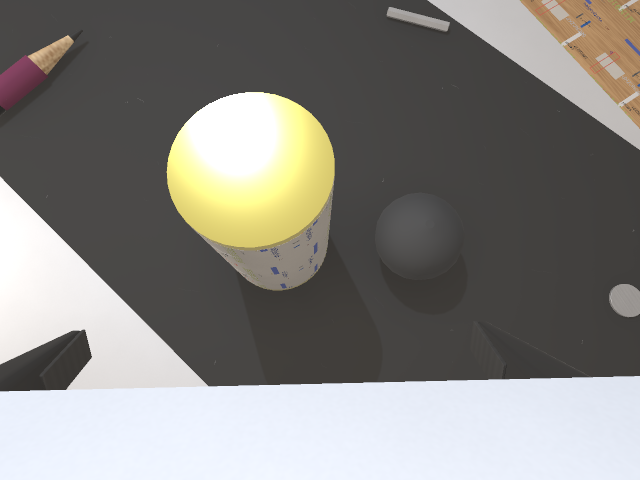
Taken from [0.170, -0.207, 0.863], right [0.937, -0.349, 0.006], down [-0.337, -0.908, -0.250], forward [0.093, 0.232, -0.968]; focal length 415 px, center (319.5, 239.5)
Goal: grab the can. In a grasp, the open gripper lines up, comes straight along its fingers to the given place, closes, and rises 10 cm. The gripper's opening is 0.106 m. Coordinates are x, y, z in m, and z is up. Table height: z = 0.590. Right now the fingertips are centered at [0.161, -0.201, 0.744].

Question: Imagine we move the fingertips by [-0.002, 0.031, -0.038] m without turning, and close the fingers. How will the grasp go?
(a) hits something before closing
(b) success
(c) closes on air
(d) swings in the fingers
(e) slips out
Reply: c

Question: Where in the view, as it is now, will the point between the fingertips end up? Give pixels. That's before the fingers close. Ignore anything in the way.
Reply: [258, 264]
